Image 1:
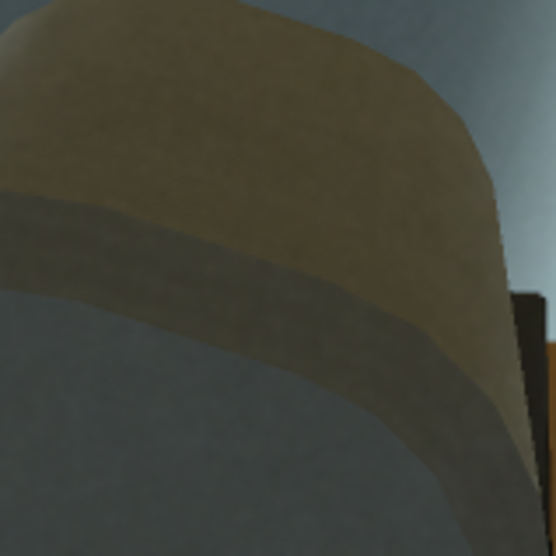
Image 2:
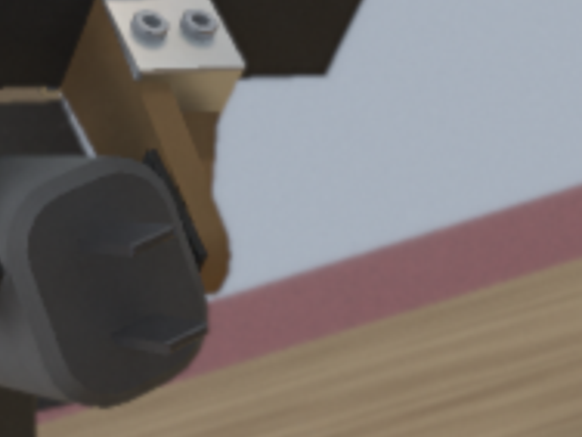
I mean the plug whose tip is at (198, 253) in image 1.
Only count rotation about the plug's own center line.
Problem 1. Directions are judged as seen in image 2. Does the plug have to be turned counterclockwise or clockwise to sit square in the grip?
clockwise
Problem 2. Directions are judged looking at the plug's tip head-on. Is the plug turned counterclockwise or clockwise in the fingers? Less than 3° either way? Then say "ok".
counterclockwise
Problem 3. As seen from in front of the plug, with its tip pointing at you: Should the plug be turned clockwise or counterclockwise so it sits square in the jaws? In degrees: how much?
19° clockwise
